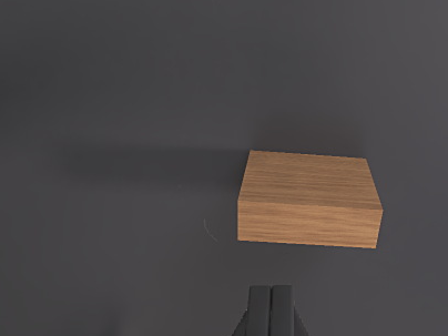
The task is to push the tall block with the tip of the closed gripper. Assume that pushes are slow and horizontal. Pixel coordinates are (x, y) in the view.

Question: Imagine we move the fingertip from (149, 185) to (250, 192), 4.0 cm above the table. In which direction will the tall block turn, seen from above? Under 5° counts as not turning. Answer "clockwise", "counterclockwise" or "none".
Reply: none
